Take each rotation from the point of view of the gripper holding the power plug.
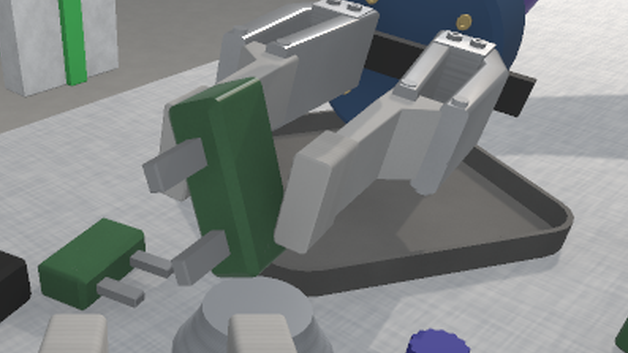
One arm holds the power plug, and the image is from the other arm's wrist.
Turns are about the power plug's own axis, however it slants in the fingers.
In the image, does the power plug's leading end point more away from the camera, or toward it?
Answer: Toward
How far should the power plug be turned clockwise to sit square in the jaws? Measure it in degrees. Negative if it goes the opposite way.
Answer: -28
